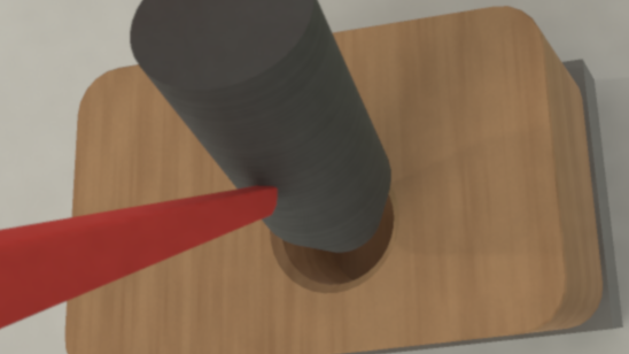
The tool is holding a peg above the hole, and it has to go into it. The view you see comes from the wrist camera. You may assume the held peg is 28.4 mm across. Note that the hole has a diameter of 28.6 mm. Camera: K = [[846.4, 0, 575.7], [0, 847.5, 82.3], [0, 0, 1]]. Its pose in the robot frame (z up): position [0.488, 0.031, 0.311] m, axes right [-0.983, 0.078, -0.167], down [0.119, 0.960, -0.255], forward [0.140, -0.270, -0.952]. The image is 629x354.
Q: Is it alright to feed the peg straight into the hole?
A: No. Swing the peg's tail end 20° down in the image and 3° away from the camera, pivoting on its tip. Shift the peg 1.5 mm down in the image and 5.7 mm away from the camera. Then guide it straight in.
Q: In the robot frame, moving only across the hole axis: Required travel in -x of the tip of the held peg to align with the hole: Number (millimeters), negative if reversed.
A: -5.9
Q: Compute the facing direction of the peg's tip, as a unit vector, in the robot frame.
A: [0.15, 0.32, -0.94]
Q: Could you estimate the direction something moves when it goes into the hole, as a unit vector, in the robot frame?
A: [0.00, 0.00, -1.00]
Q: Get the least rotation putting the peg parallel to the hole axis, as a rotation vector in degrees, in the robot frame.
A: [-19, 9, 0]
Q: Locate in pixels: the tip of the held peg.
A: (345, 218)
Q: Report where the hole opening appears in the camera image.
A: (333, 222)
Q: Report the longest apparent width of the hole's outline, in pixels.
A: 124 px
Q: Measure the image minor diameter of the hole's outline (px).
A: 109 px
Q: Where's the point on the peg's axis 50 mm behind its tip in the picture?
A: (273, 99)
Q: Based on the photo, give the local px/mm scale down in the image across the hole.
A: 4.3
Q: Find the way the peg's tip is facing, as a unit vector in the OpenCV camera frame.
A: [0.03, 0.56, 0.83]
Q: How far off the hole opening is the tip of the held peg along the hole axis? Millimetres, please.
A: 6.5 mm
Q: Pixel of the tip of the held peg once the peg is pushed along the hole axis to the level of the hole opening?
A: (357, 221)
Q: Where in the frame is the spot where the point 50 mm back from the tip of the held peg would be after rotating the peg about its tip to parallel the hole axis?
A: (222, 189)
